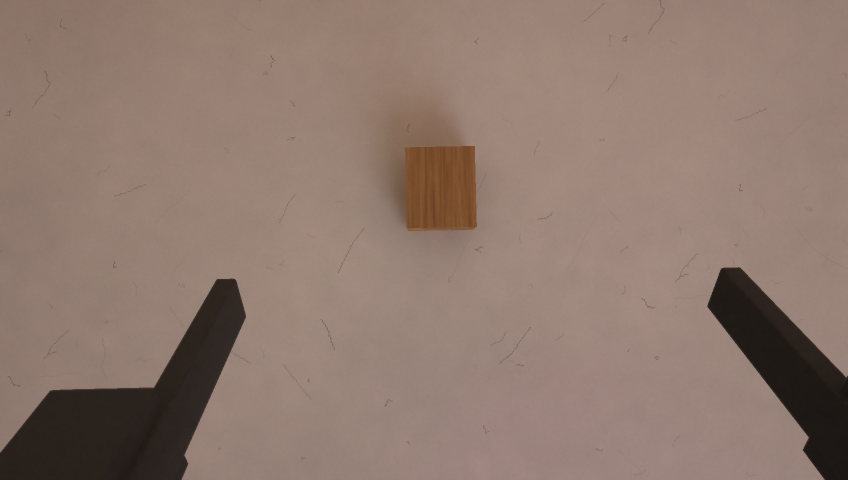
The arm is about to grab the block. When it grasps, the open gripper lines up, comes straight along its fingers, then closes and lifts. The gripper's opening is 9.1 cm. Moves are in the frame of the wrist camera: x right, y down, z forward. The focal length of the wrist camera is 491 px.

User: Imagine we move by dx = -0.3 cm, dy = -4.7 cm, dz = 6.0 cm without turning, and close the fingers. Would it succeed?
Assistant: No

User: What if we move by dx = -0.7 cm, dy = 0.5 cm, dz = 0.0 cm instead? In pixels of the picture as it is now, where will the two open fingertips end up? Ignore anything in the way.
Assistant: (209, 323) and (677, 313)

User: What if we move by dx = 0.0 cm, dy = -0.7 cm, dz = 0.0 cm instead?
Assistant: (243, 260) and (711, 249)
